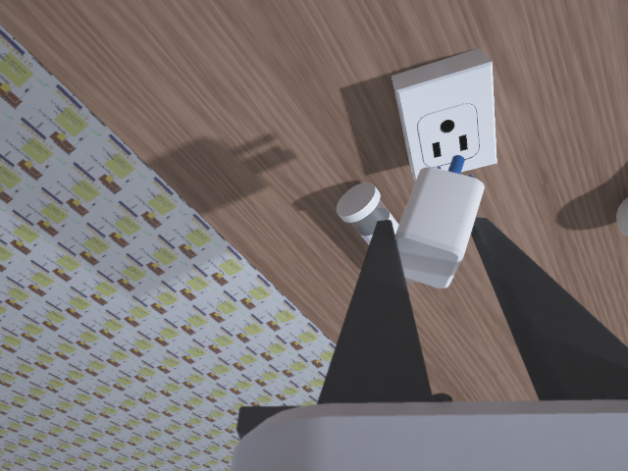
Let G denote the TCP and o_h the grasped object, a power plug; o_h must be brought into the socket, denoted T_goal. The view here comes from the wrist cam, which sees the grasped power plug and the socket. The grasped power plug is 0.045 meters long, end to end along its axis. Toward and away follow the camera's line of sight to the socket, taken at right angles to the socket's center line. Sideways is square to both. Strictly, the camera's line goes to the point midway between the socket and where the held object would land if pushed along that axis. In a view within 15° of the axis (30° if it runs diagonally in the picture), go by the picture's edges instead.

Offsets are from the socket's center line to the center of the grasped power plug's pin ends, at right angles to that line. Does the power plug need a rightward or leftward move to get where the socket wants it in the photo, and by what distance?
Rightward, 2.3 mm

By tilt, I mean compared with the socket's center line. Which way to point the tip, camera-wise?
Away from the camera.

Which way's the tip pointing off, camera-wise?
Toward the camera.

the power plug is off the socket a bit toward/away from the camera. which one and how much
toward, 8.4 mm

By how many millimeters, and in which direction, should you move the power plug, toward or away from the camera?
8.4 mm away from the camera

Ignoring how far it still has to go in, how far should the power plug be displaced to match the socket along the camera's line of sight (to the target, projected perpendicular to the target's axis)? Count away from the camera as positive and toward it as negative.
+8.4 mm

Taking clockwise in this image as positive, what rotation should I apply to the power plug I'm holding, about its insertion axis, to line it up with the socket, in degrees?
-16°

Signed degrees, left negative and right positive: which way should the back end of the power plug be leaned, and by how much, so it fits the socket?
+32°

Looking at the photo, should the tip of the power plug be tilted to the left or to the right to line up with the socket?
To the left.
